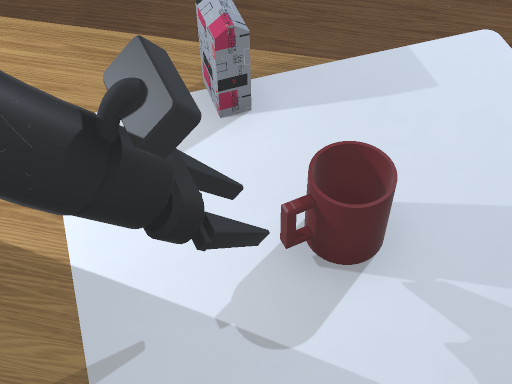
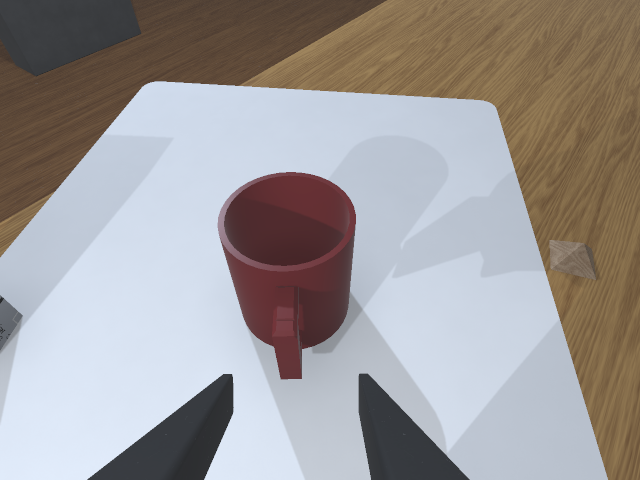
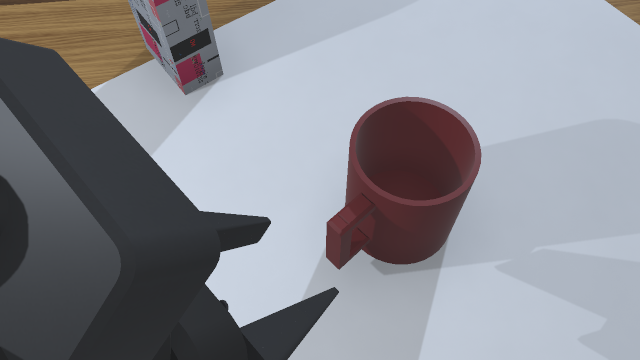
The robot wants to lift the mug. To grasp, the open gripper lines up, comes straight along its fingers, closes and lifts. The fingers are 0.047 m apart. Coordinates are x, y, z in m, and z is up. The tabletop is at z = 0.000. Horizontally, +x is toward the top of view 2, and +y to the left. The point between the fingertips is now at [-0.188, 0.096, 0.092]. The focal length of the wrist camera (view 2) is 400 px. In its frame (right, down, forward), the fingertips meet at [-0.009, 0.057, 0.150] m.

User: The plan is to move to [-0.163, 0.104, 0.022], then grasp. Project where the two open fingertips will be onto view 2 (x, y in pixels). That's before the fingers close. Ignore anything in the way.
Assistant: [247, 394] and [333, 394]

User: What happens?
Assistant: The fingers miss it, and close on air.
